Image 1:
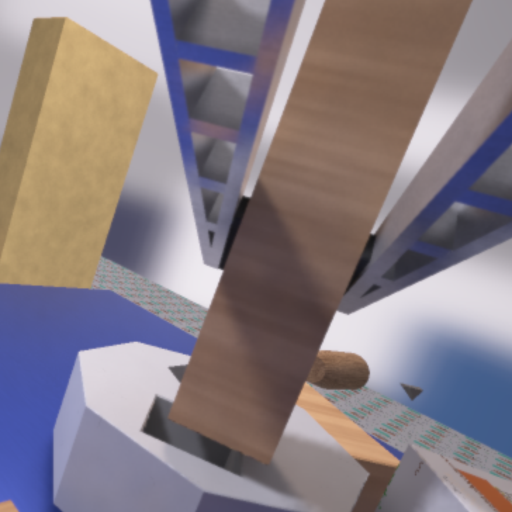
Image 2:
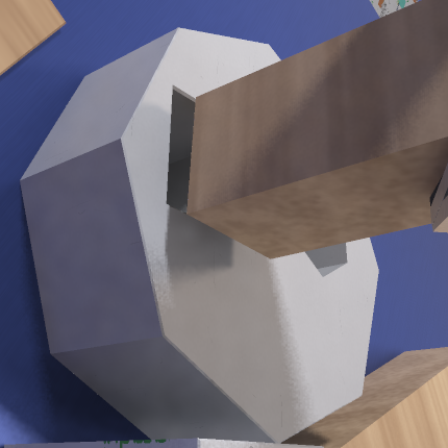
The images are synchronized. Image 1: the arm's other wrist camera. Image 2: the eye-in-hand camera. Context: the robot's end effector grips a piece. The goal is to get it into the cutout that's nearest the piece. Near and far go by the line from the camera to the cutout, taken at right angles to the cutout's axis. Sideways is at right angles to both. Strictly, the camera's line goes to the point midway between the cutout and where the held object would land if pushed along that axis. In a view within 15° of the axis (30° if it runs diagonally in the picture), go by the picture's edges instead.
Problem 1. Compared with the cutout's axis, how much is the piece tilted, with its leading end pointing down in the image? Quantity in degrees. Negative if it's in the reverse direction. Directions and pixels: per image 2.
0
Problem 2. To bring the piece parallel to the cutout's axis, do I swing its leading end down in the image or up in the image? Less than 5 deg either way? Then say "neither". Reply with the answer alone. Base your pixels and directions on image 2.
neither
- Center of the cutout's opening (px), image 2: [213, 165]
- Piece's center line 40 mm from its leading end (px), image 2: [388, 128]
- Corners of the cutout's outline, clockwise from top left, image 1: [157, 394], [239, 429], [241, 475], [141, 431]
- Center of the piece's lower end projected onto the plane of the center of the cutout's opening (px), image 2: [209, 186]
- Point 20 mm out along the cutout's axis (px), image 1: [215, 375]
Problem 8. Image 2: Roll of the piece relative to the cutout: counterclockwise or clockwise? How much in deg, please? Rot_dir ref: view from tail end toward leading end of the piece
Clockwise, 3 deg
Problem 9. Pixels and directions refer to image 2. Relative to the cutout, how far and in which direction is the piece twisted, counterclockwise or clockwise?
It's twisted 3° clockwise.
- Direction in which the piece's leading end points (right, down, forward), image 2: [-0.71, 0.30, 0.63]
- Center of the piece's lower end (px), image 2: [231, 179]
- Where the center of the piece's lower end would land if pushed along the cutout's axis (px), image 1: [212, 440]
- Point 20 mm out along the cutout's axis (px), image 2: [280, 142]
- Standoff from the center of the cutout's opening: 7 mm
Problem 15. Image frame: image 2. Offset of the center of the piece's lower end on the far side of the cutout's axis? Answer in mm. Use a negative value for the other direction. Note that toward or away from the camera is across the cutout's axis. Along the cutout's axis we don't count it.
-4
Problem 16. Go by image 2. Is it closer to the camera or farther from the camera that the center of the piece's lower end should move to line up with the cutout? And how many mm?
Farther, 4 mm
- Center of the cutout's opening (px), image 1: [194, 430]
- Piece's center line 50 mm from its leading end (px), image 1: [279, 274]
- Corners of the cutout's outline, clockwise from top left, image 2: [174, 87], [250, 134], [251, 241], [168, 203]
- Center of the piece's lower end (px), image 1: [219, 421]
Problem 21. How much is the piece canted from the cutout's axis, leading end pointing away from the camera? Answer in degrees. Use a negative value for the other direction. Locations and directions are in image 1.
0
